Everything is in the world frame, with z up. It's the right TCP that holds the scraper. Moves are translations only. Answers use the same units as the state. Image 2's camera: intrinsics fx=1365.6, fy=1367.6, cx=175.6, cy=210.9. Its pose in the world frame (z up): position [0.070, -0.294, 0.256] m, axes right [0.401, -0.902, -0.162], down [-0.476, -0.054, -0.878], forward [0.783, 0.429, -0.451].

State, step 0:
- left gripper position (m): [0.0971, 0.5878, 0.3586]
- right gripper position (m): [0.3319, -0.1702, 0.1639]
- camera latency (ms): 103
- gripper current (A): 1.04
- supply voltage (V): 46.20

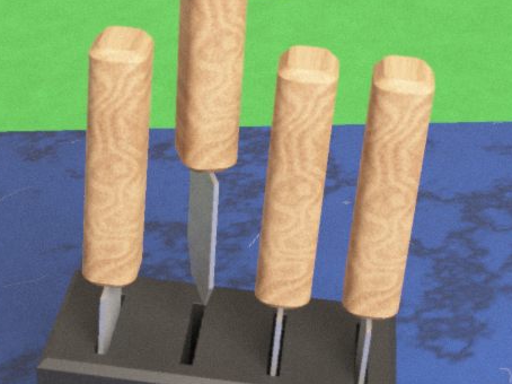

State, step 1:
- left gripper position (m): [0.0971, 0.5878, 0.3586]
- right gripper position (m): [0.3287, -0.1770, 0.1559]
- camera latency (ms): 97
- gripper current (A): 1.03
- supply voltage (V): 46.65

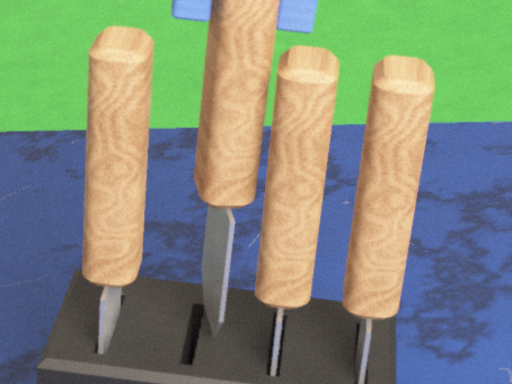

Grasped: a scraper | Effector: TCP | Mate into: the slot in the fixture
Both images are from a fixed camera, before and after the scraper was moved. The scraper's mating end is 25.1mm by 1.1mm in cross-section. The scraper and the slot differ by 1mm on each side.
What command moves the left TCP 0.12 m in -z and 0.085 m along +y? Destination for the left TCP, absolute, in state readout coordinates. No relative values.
[0.0971, 0.6728, 0.2386]
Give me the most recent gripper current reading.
1.03 A
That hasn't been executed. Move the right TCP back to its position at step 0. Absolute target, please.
[0.3319, -0.1702, 0.1639]
